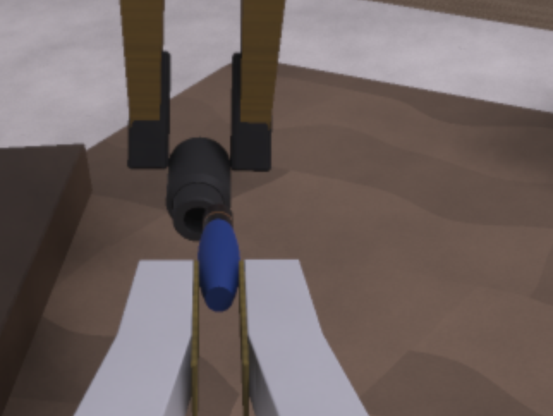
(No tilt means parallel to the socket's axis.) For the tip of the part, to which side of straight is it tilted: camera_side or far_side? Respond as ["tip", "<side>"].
["tip", "far_side"]
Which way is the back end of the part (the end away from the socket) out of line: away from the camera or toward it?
Toward it
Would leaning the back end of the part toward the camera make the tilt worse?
Yes
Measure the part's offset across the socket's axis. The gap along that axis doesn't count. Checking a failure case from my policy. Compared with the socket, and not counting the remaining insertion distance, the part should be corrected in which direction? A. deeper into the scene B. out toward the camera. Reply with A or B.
A
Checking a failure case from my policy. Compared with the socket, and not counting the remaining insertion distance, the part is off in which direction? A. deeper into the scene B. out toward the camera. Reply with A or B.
B
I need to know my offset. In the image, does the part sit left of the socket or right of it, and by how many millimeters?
Right of it, 3.6 mm
